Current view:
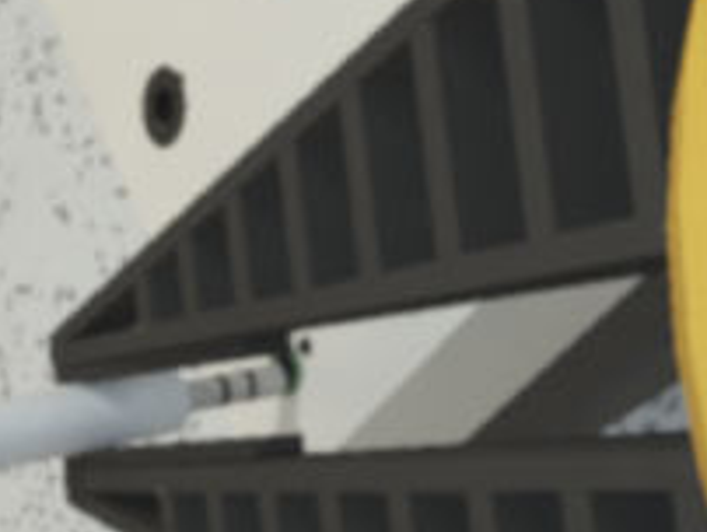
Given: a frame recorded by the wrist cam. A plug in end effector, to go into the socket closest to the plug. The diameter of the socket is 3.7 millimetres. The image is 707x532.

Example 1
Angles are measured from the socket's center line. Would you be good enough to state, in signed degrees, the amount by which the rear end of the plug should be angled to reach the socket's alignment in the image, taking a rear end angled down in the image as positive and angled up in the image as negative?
-4.4°

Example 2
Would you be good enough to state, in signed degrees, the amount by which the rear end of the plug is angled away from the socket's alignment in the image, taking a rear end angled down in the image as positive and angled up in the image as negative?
+4.4°

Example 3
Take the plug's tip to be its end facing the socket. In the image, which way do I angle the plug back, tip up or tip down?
Tip down

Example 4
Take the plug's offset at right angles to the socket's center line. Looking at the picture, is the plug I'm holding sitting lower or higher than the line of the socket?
lower
